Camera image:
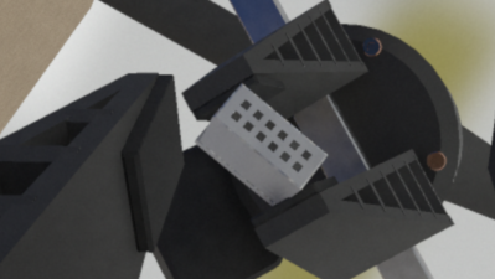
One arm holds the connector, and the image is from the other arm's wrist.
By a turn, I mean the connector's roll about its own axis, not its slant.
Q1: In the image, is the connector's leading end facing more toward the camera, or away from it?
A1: toward

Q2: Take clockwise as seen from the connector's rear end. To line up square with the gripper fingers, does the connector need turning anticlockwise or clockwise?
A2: anticlockwise

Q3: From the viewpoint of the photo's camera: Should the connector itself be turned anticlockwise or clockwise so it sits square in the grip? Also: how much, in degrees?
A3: clockwise, 23°

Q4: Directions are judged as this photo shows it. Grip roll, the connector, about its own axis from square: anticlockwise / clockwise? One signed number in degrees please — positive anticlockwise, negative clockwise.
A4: 23

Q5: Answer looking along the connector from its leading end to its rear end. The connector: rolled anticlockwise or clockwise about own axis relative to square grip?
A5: anticlockwise
